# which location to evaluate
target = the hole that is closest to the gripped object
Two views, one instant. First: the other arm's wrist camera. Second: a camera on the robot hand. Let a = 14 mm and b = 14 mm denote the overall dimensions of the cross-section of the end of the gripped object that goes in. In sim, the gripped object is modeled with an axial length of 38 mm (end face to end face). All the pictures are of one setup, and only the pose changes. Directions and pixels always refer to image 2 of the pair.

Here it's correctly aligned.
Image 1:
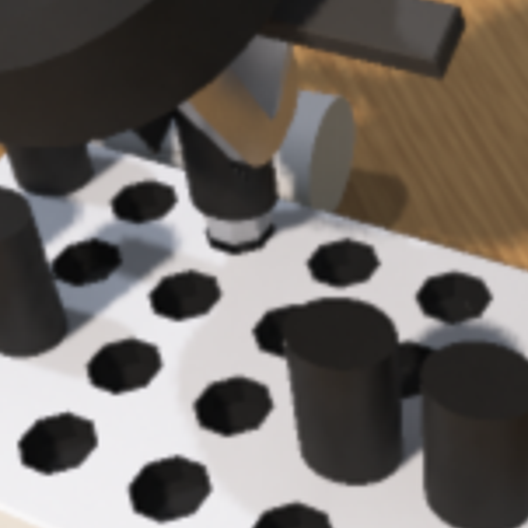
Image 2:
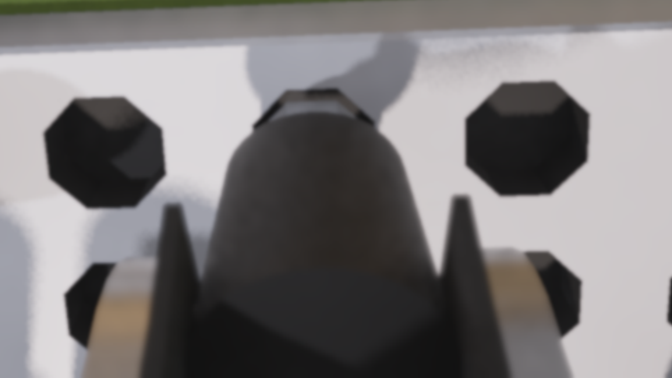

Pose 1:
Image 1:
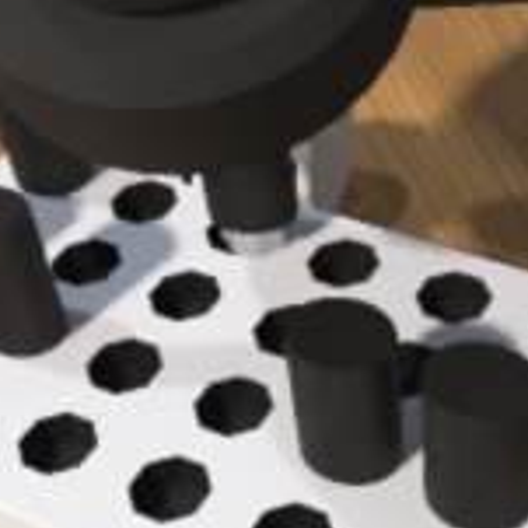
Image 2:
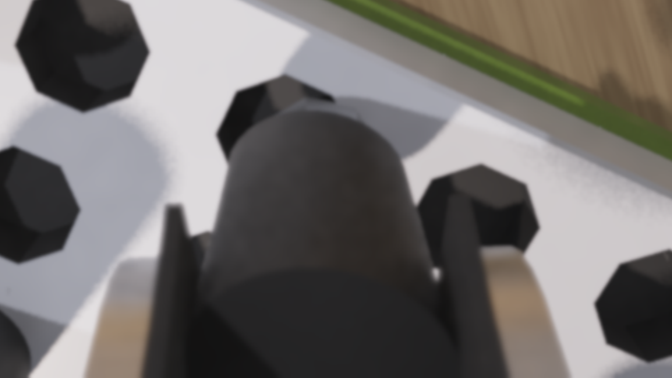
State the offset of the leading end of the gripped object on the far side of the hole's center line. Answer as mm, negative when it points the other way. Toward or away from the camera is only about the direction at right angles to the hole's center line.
1.9
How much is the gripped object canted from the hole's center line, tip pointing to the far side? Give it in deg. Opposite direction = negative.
0
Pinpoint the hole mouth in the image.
x=282, y=138

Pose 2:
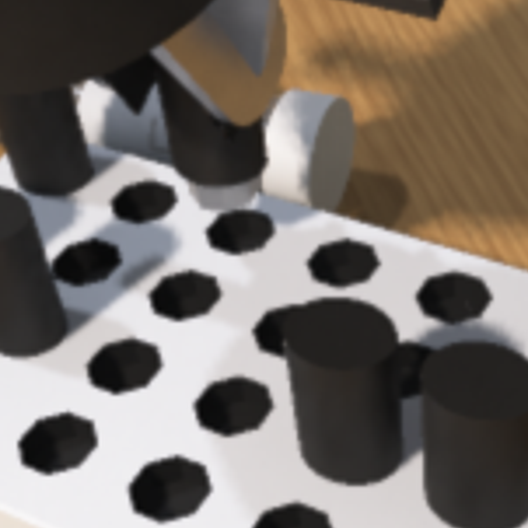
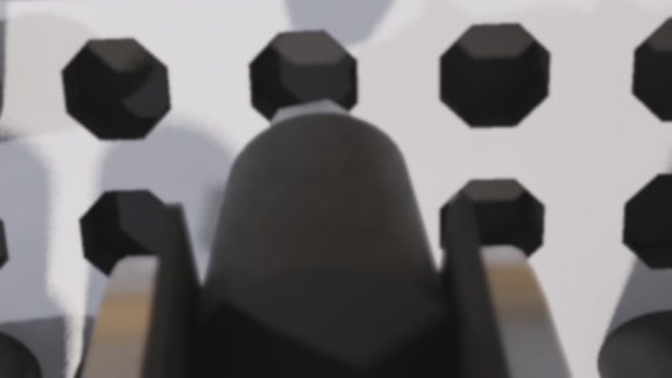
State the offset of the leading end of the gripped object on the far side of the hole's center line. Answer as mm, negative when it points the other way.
4.3
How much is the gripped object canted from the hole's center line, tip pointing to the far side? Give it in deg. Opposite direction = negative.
1
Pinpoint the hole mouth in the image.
x=303, y=83

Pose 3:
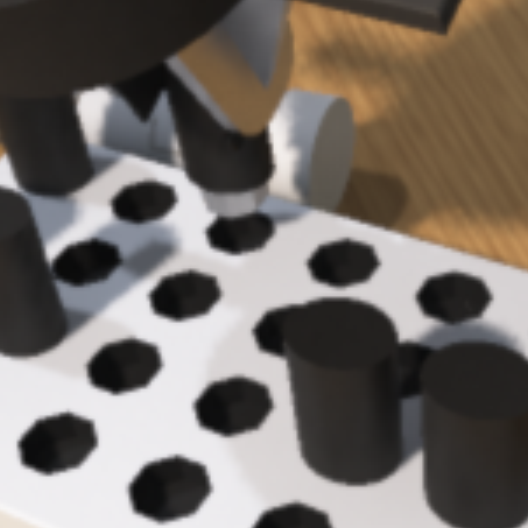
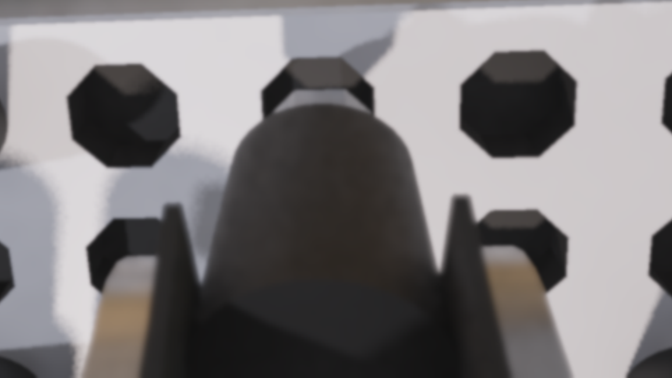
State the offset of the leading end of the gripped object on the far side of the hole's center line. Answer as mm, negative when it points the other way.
0.0
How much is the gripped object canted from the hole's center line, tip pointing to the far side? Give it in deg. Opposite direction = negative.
-2
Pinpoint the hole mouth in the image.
x=318, y=111

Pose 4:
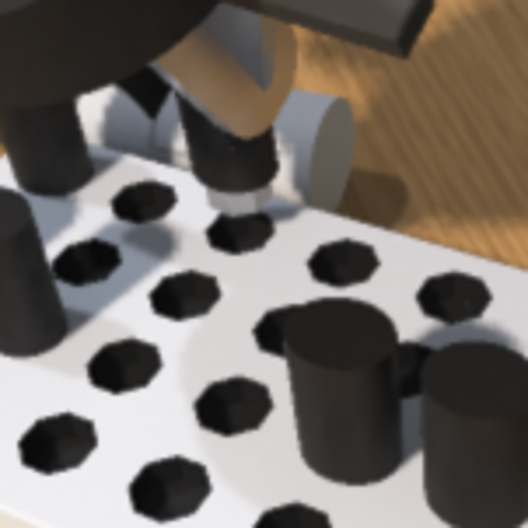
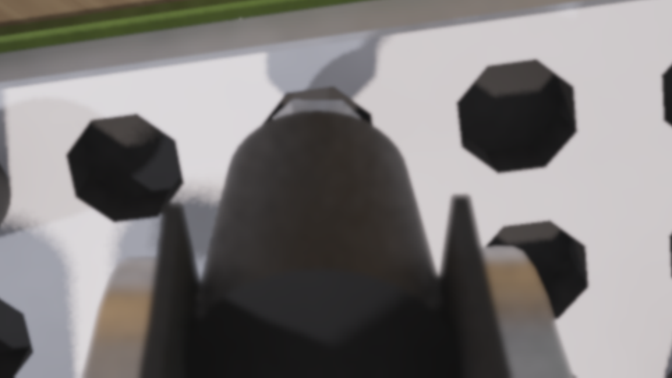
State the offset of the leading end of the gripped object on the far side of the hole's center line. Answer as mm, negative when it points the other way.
-2.2
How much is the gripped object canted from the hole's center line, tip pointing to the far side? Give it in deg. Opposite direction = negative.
-1
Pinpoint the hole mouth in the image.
x=317, y=143
